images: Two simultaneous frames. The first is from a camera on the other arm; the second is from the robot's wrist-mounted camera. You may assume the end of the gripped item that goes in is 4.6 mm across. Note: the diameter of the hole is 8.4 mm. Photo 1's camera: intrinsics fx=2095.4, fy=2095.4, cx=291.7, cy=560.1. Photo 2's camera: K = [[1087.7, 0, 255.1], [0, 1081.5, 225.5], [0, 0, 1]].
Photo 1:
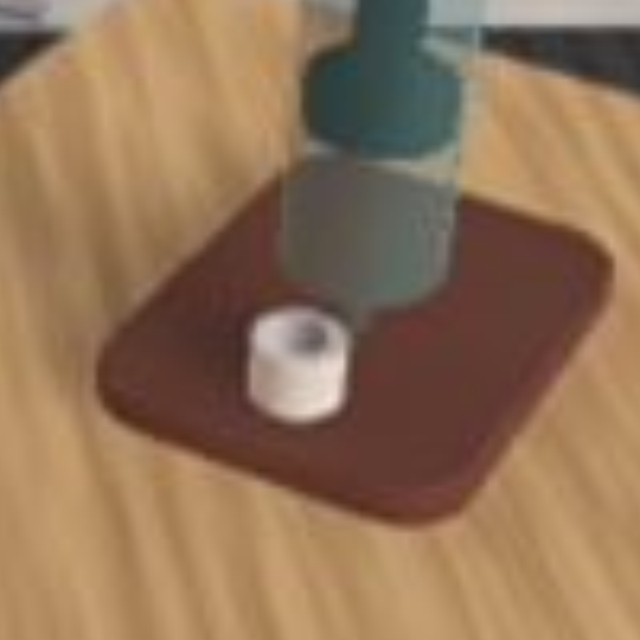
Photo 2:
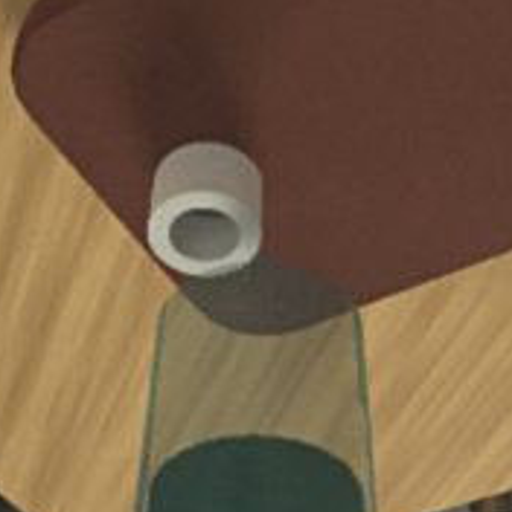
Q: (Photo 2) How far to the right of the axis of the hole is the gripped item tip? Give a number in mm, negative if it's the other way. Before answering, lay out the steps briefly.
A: Leading end at [261, 266], hole at [204, 235]
Gap along the axis ≈ 1.6 mm
Pushed straight in, it lands at [261, 256]
Its miss has a component of 58.2 px to the right
Scale that way ≈ 8.6 px/mm
Offset = 58.2 / 8.6 = 6.8 mm
Answer: 6.8
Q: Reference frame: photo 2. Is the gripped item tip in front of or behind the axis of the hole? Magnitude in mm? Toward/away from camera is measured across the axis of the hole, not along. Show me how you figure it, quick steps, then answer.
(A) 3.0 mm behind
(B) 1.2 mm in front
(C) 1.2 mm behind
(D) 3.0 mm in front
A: Photo 2: leading end at [261, 266], hole at [204, 235]
Photo 1: leading end at [354, 326], hole at [300, 337]
Let g be the gap along the axis, d the offset away from photo 2's camera, and s the offset to the right in photo 2
s ≈ 6.8 mm
In photo 2 it looks 3.1 mm out along the axis: 0.67 g + 0.74 d - 0.03 s = 3.1
In photo 1 it looks 2.1 mm out along the axis: 0.81 g - 0.48 d + 0.32 s = 2.1
Solving: g = 1.7 mm, d = 3.0 mm
Answer: A
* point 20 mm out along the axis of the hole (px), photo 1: [312, 213]
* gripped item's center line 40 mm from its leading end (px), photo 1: [384, 65]
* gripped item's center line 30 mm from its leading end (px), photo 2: [256, 481]
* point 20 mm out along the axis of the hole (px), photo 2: [193, 365]
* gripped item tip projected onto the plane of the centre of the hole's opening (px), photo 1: [353, 336]
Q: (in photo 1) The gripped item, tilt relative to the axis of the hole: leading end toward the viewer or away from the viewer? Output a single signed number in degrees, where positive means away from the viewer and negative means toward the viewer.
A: 0
